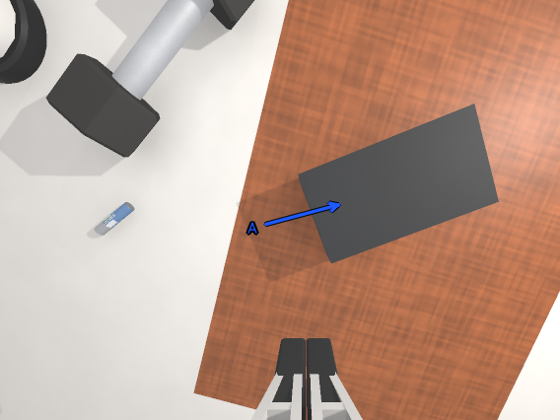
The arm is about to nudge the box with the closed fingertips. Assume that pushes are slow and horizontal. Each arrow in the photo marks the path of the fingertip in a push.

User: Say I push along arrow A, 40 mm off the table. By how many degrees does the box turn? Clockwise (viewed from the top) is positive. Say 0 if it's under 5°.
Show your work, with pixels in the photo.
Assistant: The push goes from [265, 224] to [338, 204].
In the photo, it goes mostly right.
The center of mass is at [389, 190]. Projected to the push's height, it's at [395, 188].
The push's line passes through the center of mass.
Pushing right, through the center of mass, slides it with almost no turn.
Answer: 0
